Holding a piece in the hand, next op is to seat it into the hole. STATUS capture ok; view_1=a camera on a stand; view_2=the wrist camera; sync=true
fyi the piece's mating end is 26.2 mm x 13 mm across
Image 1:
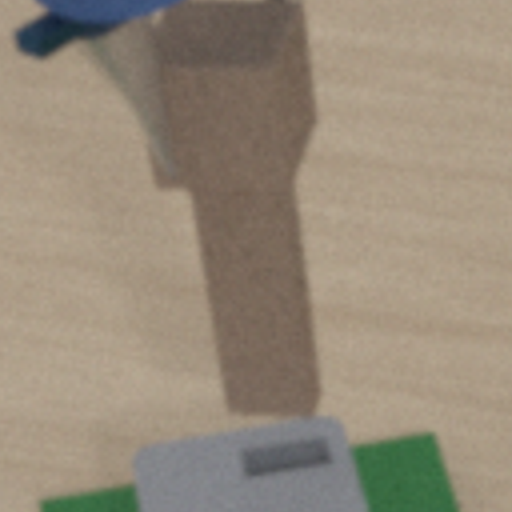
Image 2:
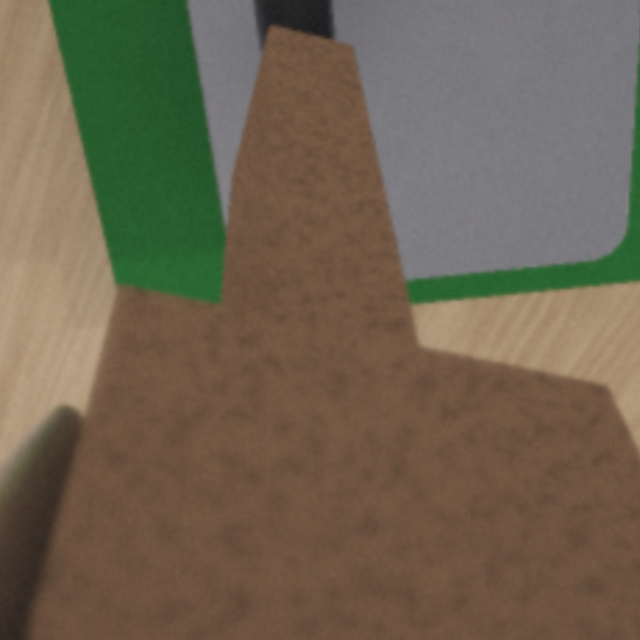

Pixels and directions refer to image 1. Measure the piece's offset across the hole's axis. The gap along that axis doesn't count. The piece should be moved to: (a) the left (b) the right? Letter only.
b
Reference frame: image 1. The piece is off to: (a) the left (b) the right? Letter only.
a
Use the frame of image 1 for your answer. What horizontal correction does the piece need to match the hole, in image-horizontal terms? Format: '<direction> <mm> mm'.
right 1 mm
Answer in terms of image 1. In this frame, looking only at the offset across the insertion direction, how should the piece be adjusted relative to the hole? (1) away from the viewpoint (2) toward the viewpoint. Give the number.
2
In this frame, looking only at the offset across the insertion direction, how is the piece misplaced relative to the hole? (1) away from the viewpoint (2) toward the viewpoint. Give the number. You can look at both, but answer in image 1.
1
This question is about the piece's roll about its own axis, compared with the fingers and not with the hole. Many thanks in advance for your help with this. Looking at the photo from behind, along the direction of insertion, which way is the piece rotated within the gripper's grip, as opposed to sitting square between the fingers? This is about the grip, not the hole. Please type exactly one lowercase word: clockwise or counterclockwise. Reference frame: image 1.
counterclockwise
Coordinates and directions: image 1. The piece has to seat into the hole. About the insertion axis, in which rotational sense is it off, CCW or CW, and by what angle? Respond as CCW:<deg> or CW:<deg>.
CW:21
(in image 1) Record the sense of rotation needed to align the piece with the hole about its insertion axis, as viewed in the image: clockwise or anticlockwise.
anticlockwise
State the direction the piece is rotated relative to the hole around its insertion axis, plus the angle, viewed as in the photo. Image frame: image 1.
clockwise, 21°
